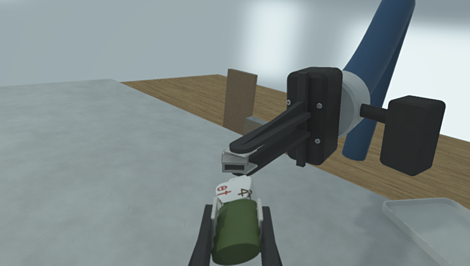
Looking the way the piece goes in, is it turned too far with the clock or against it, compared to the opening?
Against it

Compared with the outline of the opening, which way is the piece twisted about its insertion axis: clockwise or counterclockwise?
It's twisted counterclockwise.

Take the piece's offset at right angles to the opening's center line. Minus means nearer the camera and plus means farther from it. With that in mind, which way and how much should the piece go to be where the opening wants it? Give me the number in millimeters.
-3 mm

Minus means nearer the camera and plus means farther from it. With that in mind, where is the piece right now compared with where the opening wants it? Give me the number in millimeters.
+3 mm

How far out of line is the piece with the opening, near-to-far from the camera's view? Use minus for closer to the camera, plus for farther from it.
+3 mm

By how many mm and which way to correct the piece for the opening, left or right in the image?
3 mm left

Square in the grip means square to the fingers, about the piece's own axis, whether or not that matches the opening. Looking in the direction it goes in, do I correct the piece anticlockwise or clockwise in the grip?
clockwise
